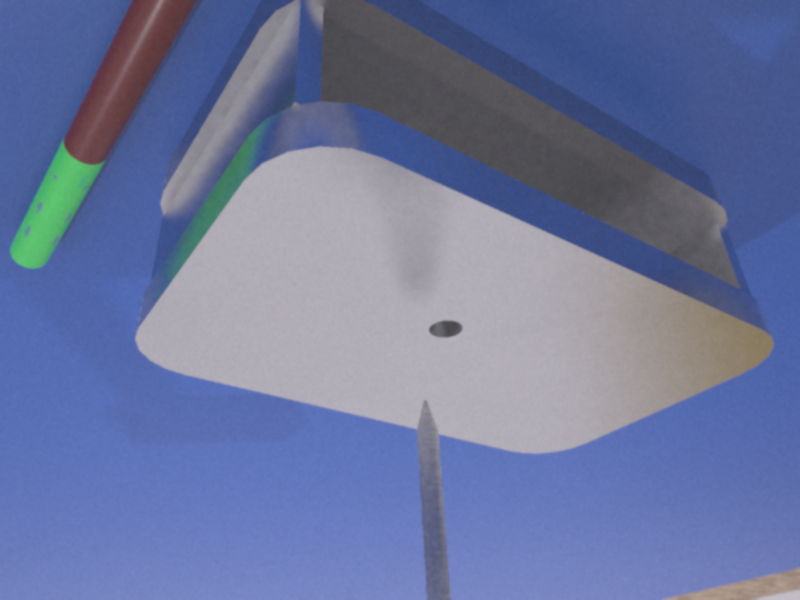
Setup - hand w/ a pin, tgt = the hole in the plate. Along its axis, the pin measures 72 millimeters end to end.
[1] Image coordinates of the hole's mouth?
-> (445,329)
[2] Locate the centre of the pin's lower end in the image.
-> (425,400)
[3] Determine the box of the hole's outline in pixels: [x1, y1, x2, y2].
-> [428, 320, 462, 337]
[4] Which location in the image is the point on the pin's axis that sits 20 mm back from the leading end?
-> (435,548)
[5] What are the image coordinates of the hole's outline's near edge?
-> (445,320)
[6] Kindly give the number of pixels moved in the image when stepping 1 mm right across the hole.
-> 7.1
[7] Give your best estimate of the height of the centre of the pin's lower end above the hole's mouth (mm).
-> 8.6 mm
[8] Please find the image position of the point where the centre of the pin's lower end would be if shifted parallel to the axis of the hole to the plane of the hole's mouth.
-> (421,347)
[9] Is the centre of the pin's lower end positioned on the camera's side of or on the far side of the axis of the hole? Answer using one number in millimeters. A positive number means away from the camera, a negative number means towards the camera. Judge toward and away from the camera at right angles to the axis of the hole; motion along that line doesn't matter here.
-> 4.7
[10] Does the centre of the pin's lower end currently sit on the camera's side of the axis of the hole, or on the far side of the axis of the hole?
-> far side
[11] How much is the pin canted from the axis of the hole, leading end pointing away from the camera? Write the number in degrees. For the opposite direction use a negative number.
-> -4
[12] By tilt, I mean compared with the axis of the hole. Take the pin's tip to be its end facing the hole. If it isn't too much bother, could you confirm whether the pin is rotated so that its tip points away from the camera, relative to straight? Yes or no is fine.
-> No
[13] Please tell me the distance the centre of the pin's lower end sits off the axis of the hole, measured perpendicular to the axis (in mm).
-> 5.9 mm
